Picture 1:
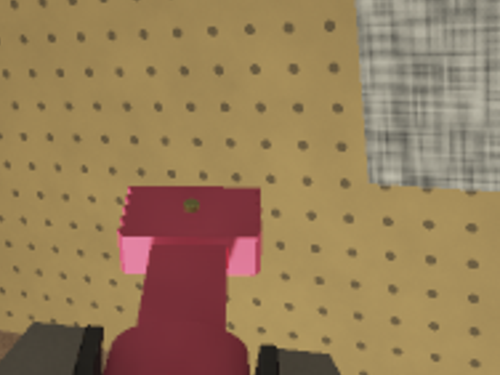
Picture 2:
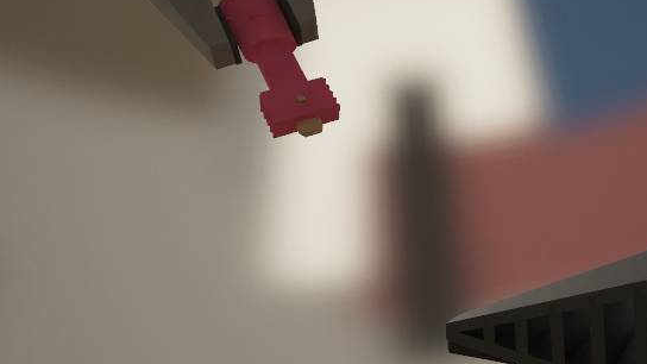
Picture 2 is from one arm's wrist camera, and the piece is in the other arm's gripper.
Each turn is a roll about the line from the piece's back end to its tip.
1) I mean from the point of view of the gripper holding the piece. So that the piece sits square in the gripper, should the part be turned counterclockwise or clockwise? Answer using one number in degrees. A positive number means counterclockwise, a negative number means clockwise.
-6.6
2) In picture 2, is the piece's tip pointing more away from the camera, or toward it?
Toward
